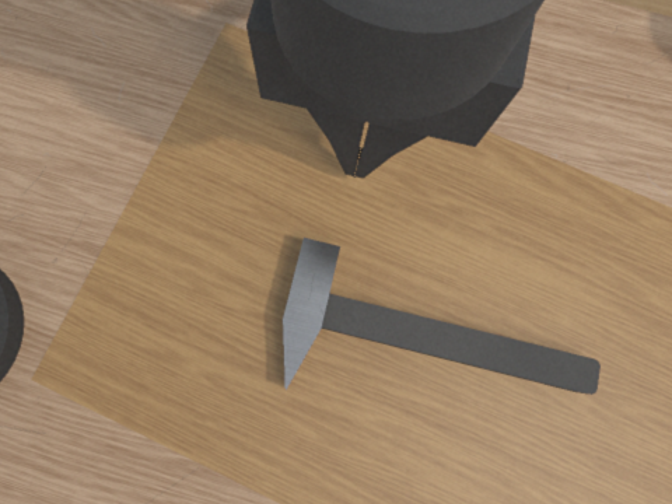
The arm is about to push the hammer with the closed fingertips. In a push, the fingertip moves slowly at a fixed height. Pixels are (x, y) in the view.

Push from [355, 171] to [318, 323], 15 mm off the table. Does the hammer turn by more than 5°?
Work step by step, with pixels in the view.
In the view, it goes mostly down.
The center of mass is at [324, 306].
The push's line passes through the center of mass.
Pushing down, through the center of mass, slides it with almost no turn.
Answer: No
